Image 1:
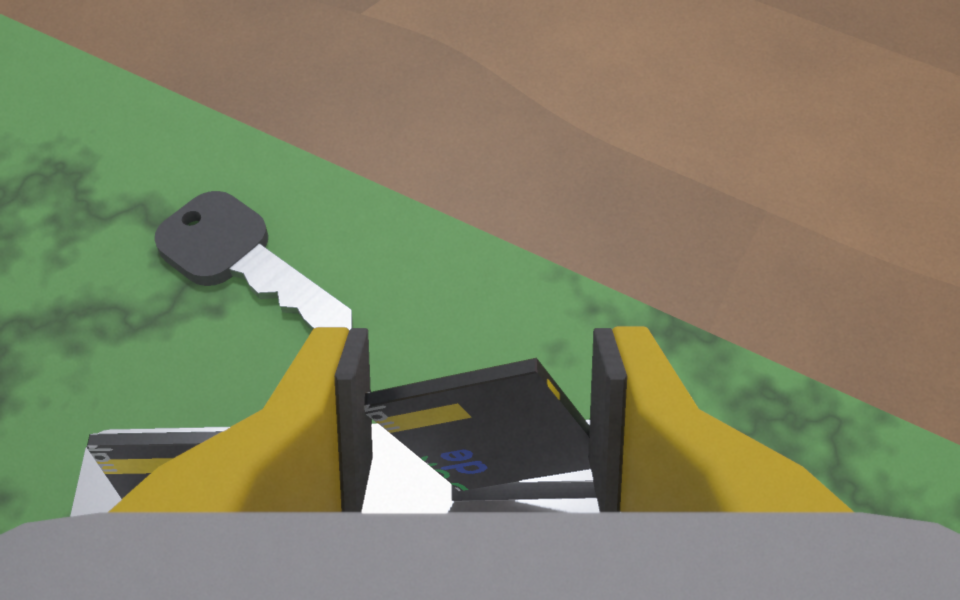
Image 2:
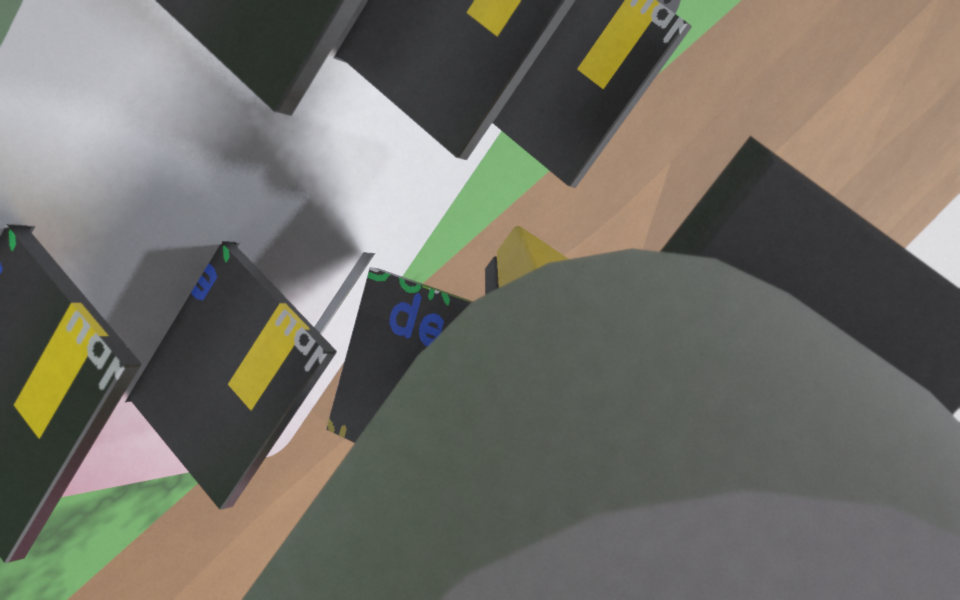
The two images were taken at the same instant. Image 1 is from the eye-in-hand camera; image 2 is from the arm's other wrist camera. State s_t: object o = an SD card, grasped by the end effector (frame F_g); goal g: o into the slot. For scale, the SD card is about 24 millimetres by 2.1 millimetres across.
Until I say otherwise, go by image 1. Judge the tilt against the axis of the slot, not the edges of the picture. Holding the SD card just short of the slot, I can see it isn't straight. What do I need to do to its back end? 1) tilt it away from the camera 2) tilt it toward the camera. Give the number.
1
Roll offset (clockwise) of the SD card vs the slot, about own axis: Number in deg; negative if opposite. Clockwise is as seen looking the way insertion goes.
1
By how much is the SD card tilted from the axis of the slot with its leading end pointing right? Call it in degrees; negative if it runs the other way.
22
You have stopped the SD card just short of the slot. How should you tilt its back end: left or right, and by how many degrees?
Right, 22°
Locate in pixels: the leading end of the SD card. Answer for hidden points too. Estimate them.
(533, 472)
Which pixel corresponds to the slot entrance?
(532, 490)
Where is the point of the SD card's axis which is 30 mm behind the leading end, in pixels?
(451, 389)
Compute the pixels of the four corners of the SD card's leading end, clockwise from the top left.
(459, 478), (611, 452), (612, 466), (459, 491)
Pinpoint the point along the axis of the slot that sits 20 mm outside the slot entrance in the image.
(538, 428)
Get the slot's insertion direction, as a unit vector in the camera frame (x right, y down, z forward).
[0.00, 0.58, 0.81]
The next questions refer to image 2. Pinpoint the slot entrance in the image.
(324, 320)
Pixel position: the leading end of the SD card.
(351, 348)
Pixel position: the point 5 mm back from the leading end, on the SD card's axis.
(378, 359)
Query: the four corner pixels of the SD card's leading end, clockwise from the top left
(368, 266), (377, 267), (334, 428), (325, 429)
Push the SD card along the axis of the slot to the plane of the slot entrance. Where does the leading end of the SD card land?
(324, 320)
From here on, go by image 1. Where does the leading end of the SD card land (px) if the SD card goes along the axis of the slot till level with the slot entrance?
(532, 490)
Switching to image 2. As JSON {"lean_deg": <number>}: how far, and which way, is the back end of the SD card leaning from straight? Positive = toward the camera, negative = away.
{"lean_deg": 14}
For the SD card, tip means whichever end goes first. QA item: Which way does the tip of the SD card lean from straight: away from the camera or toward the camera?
The tip leans 14° away from the camera.
